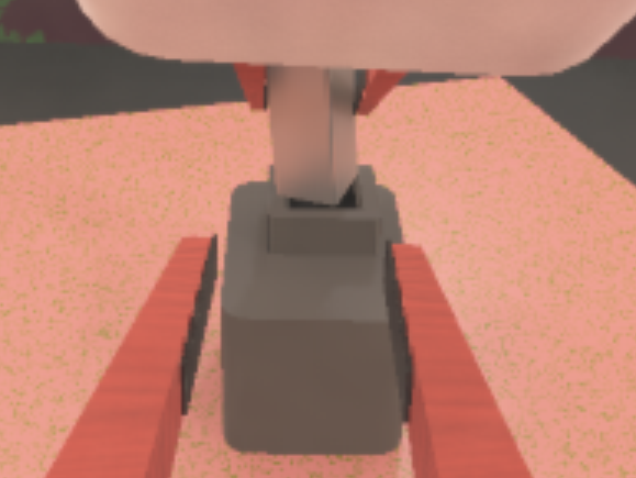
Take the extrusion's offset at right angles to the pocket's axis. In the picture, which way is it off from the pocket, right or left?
left
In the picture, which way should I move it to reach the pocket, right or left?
right
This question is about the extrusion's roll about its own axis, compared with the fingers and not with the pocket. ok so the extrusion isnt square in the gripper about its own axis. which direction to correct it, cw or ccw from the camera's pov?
ccw
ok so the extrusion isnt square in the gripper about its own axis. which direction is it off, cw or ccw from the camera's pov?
cw
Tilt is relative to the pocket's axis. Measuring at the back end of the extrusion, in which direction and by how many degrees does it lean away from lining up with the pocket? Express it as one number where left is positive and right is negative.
+5.6°
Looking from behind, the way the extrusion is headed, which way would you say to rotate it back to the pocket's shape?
Counterclockwise.
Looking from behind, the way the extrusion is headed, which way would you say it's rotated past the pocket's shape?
Clockwise.
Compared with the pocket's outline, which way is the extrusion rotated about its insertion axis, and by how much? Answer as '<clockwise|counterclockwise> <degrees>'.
clockwise 24.1
